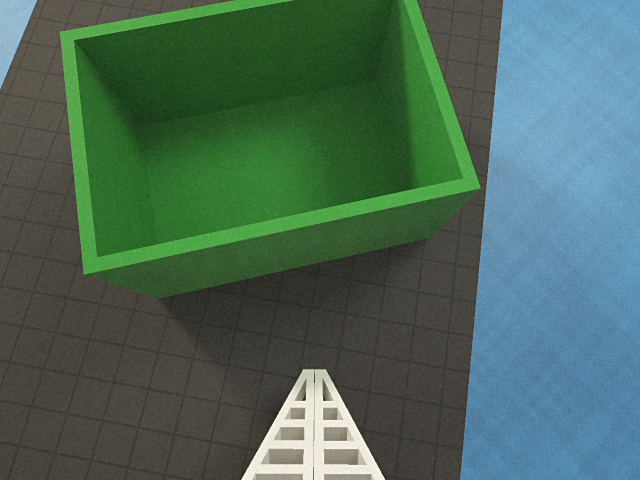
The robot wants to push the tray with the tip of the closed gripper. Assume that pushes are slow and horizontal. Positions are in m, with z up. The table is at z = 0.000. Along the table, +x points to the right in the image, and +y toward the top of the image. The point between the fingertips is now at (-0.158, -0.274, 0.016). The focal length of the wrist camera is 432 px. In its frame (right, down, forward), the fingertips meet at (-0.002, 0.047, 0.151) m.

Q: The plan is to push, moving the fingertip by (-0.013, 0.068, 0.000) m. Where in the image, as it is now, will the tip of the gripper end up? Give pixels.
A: (280, 191)

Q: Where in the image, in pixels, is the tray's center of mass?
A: (272, 155)

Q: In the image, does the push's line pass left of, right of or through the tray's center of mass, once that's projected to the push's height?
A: Through it

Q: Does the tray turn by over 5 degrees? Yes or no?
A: No

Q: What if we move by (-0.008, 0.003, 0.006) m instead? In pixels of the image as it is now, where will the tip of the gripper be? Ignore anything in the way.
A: (290, 366)
